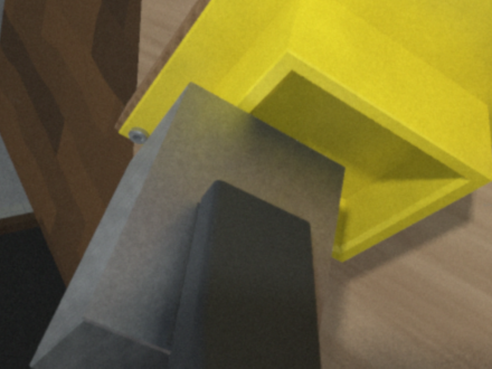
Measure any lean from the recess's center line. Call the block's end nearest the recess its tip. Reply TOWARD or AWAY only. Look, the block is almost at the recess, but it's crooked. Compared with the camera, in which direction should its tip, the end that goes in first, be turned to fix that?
AWAY

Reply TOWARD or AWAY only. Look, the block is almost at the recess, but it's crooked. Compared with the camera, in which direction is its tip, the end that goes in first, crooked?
TOWARD

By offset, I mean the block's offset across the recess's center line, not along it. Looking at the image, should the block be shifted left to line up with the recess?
No

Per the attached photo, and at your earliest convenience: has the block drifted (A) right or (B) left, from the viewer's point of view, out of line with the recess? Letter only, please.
B

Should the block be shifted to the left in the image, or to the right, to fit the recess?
It should be shifted to the right.
